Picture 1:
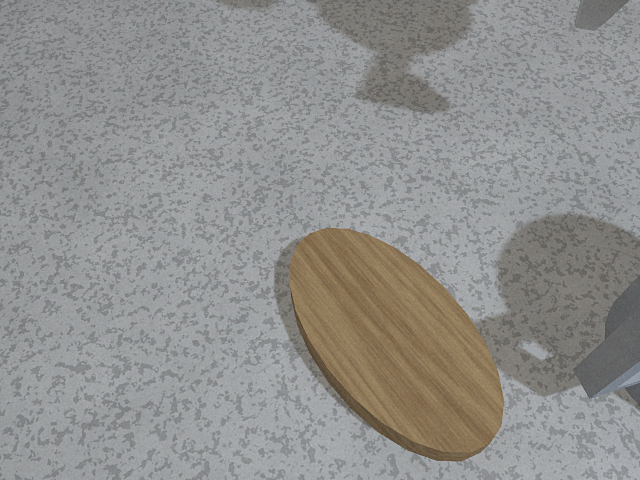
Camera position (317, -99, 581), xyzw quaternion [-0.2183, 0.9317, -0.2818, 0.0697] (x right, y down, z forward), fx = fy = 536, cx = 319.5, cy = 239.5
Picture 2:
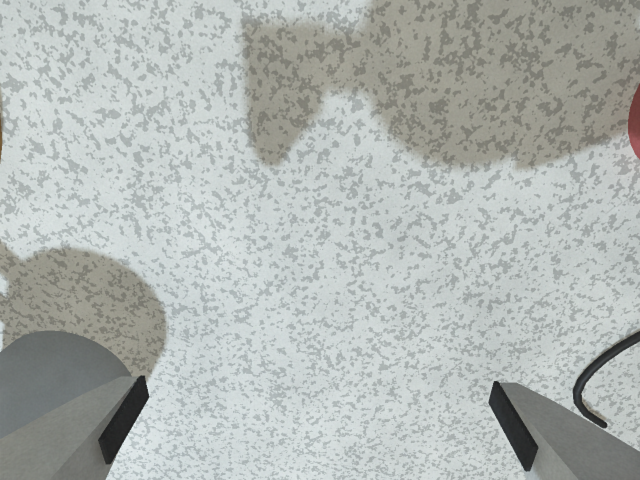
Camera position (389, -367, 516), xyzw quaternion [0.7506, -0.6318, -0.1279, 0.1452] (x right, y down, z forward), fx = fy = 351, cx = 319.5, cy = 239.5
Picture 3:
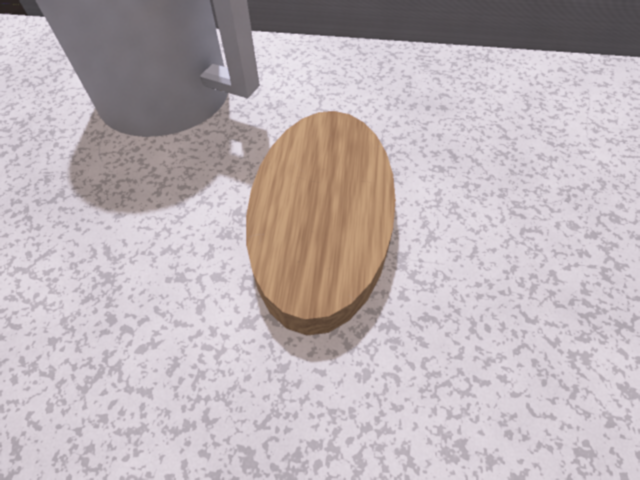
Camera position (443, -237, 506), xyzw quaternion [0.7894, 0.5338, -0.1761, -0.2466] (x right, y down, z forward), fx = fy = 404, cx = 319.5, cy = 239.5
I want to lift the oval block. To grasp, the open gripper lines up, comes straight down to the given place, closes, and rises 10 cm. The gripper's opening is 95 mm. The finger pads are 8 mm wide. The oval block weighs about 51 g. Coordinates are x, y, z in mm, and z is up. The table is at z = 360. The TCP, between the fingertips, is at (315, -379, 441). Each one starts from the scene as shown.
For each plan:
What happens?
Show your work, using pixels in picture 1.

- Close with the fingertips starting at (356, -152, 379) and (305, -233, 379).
Open fingertips: (295, 392) and (486, 279)
Their height above the table: 19 mm
Way in: clear.
Between the pads: nothing. They close 4 mm short of it.
Answer: The fingers miss it, and close on air.

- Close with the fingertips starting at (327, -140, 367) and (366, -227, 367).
Open fingertips: (349, 464) and (351, 251)
Their height above the table: 7 mm
Way in: a finger hits the oval block at (359, 242).
Answer: A finger hits the oval block on the way in.

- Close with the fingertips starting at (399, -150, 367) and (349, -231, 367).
Open fingertips: (201, 360) and (386, 258)
Their height above the table: 7 mm
Way in: a finger hits the oval block at (393, 255).
Answer: A finger hits the oval block on the way in.
